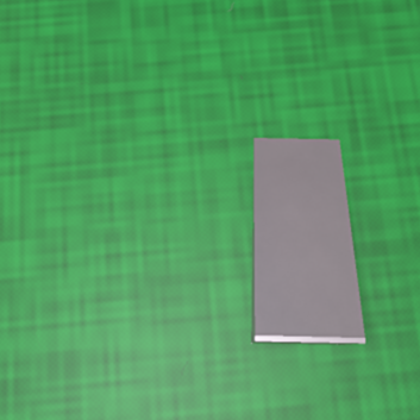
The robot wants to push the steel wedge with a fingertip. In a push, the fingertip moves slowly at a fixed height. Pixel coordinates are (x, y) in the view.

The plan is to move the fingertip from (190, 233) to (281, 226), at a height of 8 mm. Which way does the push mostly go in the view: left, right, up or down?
right

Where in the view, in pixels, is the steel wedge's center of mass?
(300, 263)

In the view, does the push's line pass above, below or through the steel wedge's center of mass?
Above it

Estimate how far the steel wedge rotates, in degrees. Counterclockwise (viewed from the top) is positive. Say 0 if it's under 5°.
-21
